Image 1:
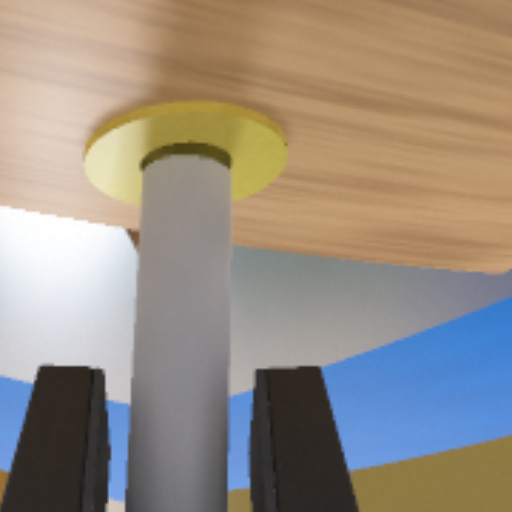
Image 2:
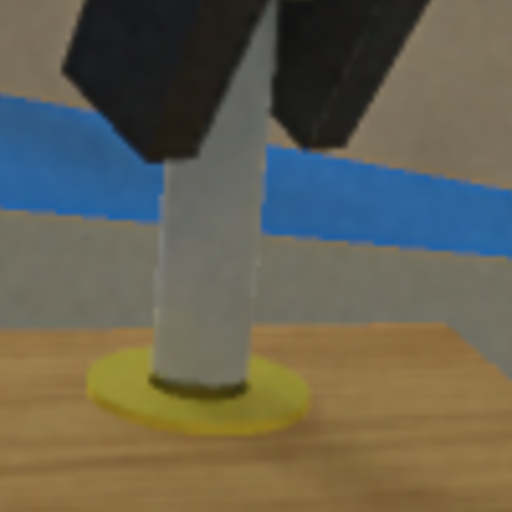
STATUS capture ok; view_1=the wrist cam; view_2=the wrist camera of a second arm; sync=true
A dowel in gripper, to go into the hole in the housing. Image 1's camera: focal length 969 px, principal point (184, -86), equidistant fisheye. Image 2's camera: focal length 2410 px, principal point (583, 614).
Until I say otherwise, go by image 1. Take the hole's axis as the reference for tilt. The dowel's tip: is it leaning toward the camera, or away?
toward
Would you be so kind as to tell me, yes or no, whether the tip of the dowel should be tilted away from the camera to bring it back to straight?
Yes
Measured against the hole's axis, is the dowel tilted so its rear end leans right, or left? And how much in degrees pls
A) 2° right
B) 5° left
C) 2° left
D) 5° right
B
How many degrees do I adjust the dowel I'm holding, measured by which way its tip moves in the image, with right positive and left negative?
-5°
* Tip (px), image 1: (187, 170)
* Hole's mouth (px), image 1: (186, 165)
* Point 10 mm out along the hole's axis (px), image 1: (191, 250)
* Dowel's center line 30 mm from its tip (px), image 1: (178, 452)
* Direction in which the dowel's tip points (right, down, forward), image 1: [0.03, -0.78, 0.63]
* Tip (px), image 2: (199, 377)
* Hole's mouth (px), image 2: (199, 383)
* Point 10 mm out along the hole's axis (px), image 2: (206, 285)
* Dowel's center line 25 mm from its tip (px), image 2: (218, 121)
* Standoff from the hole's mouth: 0.6 mm
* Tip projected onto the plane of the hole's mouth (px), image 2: (198, 383)
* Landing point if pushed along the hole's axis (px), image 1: (187, 165)
